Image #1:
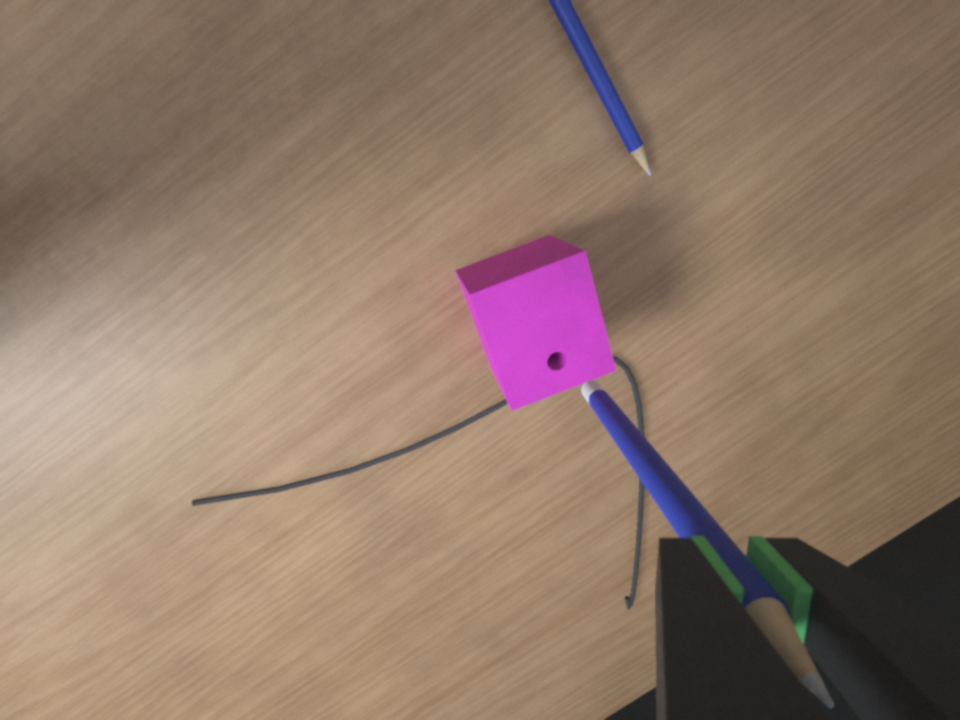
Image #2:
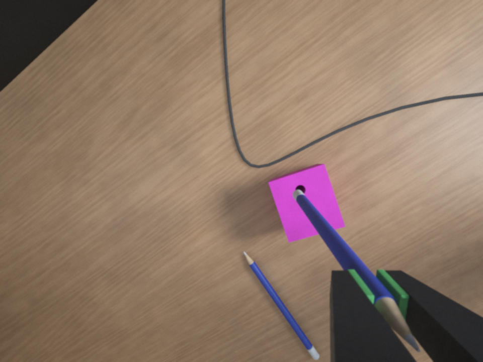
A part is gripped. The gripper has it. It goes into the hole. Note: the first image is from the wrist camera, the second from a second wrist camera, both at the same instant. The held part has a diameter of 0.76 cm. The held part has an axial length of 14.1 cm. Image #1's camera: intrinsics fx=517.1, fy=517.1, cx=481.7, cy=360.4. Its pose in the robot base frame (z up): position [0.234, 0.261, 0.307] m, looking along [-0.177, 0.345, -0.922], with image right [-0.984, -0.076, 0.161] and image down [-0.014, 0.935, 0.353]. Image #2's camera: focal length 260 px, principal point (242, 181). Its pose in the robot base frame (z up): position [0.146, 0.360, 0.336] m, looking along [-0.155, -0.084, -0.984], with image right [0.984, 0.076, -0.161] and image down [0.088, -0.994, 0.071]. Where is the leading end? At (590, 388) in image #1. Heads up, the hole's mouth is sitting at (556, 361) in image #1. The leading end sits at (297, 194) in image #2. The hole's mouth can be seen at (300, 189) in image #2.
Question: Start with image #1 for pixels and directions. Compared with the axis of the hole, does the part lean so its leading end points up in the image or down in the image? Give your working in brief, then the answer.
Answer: Leading end at (590, 388)
50 mm back along its center line: (625, 435)
If it were straight, that would be at (650, 456)
The difference has a component of 21.9 px up in the image
At about 2.99 px/mm, that's 21.9 / 2.99 = 7.3 mm
Its tail end leans asin(7.3 / 50) = 8° that way, so its leading end points down in the image
Final answer: Down
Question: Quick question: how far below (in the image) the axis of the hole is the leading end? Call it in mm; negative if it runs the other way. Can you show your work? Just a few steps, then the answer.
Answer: Leading end at (590, 388), hole at (556, 361)
Gap along the axis ≈ 31.1 mm
Pushed straight in, it lands at (565, 360)
Its miss has a component of 0.3 px up in the image
Scale that way ≈ 2.12 px/mm
Offset = 0.3 / 2.12 = 0.1 mm
Final answer: -0.1
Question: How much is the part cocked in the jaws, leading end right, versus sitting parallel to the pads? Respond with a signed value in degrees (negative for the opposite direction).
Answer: 0
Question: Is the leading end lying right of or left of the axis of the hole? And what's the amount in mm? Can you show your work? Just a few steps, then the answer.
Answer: Leading end at (590, 388), hole at (556, 361)
Gap along the axis ≈ 31.1 mm
Pushed straight in, it lands at (565, 360)
Its miss has a component of 9.0 px right
Scale that way ≈ 2.19 px/mm
Offset = 9.0 / 2.19 = 4.1 mm
Final answer: Right, 4.1 mm
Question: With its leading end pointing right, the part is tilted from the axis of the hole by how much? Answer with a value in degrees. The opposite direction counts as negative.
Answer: +9
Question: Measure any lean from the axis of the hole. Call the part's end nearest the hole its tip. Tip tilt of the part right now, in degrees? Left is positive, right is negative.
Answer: -9°
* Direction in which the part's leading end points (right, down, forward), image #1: [0.00, -0.22, 0.98]
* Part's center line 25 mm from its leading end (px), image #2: (304, 203)
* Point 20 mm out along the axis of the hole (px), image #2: (301, 192)
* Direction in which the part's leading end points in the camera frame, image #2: [0.00, -0.22, 0.98]
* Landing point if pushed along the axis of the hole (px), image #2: (295, 189)
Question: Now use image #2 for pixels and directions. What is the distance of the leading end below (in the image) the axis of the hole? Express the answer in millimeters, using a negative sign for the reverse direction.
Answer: +0.1
